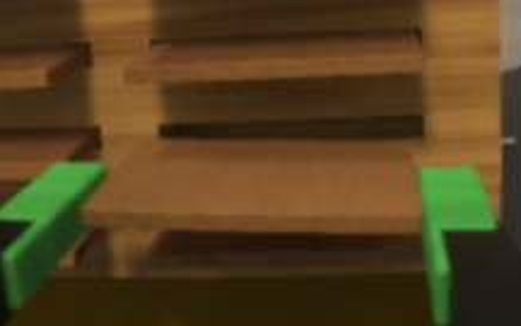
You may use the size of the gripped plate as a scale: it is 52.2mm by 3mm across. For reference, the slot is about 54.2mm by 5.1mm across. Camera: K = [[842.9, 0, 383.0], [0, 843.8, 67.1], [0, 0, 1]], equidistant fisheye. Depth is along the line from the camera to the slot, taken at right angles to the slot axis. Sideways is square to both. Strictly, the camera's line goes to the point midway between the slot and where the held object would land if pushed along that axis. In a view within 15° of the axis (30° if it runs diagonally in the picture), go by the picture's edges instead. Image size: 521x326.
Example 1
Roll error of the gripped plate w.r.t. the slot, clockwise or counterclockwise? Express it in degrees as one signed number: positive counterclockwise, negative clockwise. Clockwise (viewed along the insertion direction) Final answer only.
-3
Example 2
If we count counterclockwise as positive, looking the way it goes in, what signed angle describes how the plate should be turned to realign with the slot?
3°
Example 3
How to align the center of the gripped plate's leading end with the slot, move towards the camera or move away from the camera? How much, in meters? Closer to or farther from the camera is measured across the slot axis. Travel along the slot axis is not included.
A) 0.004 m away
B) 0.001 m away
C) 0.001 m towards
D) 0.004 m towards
C
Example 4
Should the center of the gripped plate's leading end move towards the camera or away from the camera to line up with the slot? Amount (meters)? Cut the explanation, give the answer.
0.001 m towards
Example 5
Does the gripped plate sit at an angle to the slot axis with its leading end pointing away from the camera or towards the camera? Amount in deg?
0°
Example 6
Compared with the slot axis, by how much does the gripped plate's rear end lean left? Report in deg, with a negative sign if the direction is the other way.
0
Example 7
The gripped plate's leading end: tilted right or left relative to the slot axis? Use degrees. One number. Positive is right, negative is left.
0
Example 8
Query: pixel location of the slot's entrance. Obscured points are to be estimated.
x=289, y=131
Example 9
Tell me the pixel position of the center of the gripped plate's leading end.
x=274, y=147
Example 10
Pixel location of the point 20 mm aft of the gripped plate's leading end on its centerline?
x=261, y=182
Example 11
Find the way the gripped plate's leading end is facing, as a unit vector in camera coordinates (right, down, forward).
[-0.01, -0.21, 0.98]
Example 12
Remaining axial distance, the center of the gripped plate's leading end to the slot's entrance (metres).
0.009 m
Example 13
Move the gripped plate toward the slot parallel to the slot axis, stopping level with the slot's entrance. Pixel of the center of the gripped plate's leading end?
x=279, y=134
